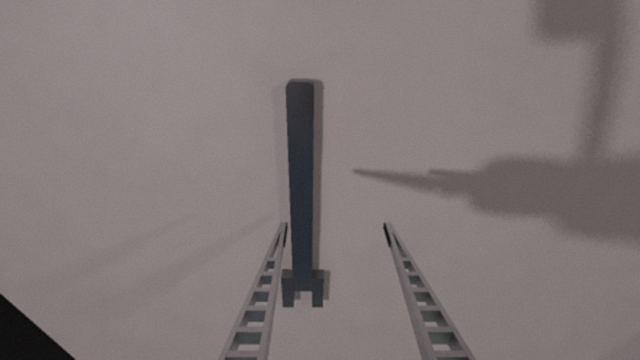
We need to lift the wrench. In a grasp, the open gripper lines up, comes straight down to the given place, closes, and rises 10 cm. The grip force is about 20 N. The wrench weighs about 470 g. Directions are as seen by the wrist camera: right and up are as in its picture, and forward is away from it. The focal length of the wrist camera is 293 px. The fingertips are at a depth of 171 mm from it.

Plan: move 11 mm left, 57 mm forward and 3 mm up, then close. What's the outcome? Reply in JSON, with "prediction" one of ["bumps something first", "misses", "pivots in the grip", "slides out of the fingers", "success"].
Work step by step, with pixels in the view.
Open fingertips: [281, 209] and [353, 209]
Their height above the table: 30 mm
Way in: clear.
Between the pads: nothing. They close 19 mm short of it.
Answer: {"prediction": "misses"}

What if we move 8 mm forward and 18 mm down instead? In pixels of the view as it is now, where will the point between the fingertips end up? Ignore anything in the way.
[334, 252]

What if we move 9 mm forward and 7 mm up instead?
[334, 210]

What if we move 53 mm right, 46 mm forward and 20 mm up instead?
[403, 188]
